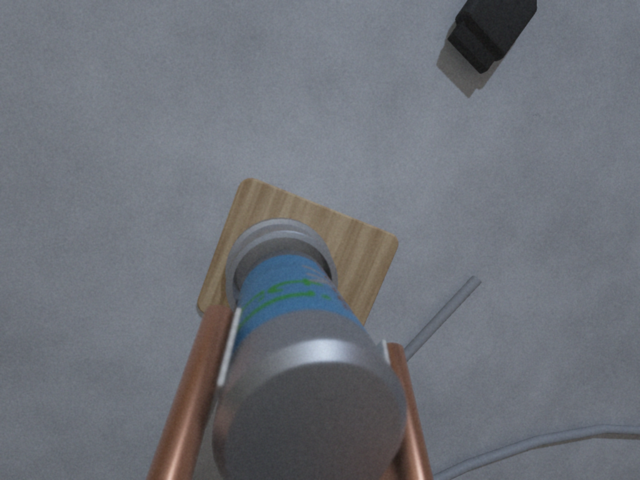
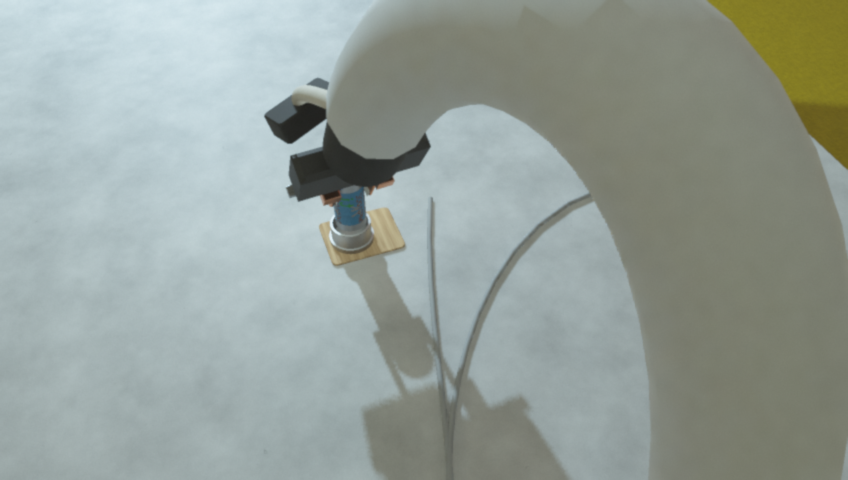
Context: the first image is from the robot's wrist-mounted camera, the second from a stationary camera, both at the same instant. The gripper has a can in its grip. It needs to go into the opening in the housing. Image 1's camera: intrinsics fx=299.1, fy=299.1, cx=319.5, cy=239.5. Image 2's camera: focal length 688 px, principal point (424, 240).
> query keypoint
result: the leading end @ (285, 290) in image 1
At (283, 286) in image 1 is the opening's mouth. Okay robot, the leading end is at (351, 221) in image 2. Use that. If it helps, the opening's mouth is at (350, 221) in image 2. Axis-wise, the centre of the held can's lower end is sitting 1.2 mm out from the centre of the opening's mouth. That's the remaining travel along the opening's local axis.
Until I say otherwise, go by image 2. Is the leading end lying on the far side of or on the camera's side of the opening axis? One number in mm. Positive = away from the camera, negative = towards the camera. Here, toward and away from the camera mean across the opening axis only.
-0.7

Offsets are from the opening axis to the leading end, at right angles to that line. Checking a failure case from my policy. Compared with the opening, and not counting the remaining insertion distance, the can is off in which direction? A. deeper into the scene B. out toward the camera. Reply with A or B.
B
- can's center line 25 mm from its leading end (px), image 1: (292, 321)
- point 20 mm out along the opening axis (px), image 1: (288, 308)
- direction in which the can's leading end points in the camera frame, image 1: [-0.19, -0.19, 0.96]
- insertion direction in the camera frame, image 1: [-0.19, -0.19, 0.96]
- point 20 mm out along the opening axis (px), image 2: (348, 207)
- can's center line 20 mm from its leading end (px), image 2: (349, 206)
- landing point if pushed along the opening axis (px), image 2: (351, 222)
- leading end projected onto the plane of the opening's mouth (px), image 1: (285, 289)
